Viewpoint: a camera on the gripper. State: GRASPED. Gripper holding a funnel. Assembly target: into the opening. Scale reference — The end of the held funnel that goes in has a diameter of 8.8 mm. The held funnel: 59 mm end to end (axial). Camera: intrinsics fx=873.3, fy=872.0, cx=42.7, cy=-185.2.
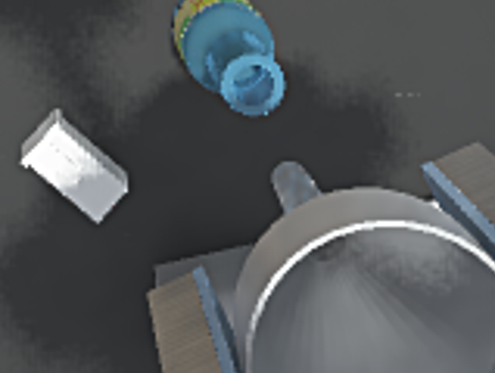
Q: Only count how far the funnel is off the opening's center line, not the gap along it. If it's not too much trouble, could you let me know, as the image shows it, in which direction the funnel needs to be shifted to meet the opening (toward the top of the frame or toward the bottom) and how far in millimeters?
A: Toward the top of the frame, 6 mm

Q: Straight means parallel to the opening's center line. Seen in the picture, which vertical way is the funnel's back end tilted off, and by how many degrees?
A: Up, 1.8°

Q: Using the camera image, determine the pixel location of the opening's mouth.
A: (253, 85)

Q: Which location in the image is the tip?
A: (289, 178)

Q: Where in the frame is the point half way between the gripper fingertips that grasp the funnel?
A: (327, 251)

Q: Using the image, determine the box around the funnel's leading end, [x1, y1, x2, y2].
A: [272, 161, 307, 195]

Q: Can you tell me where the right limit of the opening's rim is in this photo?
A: (273, 85)

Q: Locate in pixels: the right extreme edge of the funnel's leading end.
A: (307, 178)

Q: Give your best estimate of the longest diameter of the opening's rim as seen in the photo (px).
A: 41

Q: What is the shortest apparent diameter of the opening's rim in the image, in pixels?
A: 40

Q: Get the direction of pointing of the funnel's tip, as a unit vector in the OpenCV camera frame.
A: [0.05, -0.01, 1.00]

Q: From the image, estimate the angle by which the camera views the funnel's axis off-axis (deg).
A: 25.9

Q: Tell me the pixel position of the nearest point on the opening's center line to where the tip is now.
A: (294, 147)

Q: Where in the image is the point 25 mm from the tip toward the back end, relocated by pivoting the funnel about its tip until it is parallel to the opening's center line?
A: (329, 244)

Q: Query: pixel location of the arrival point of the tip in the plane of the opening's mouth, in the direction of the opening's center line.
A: (249, 111)
